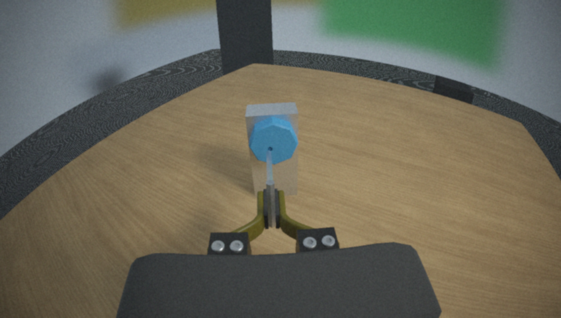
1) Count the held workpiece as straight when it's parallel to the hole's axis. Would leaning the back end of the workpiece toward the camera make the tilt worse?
Yes
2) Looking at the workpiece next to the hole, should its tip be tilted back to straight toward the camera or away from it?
Its tip should be tilted back toward the camera.
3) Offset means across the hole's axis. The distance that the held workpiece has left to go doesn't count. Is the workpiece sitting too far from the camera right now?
No
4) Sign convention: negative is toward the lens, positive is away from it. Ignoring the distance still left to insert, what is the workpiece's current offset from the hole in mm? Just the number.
-2.7
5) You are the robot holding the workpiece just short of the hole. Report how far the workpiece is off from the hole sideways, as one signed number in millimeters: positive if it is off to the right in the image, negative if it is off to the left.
-1.2 mm
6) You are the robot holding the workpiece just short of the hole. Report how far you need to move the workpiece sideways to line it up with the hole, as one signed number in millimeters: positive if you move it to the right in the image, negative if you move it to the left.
+1.2 mm
